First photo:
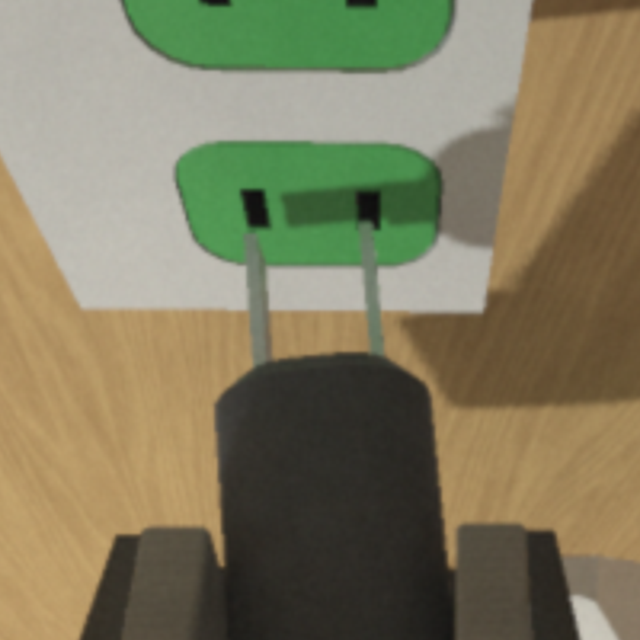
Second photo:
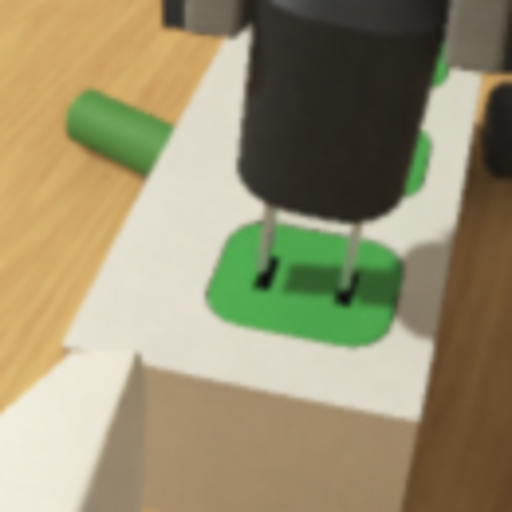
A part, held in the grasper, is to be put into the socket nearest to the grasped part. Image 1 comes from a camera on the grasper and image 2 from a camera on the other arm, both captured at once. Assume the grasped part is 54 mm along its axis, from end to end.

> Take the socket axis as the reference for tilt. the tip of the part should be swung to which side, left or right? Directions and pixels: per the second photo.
right
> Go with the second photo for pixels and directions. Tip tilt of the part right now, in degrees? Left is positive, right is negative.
+5°
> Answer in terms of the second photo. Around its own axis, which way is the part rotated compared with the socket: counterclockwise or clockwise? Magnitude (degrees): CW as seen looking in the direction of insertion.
Counterclockwise, 3 degrees
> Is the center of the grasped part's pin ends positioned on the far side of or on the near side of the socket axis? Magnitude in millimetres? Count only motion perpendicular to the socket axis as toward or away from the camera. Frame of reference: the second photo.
Near side, 0.5 mm
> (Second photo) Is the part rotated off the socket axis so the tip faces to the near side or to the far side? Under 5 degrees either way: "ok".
ok
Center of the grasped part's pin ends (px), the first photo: [310, 241]
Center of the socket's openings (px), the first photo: [312, 209]
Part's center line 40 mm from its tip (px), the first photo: [338, 582]
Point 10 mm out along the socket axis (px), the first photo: [310, 290]
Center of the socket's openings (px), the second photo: [306, 280]
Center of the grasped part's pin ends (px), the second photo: [305, 267]
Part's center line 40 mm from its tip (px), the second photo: [344, 51]
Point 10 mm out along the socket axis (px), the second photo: [308, 234]
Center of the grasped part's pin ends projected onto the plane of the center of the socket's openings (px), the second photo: [304, 283]
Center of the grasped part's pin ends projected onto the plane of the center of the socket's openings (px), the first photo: [311, 212]
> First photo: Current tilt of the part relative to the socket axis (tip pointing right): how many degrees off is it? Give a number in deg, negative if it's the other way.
-5
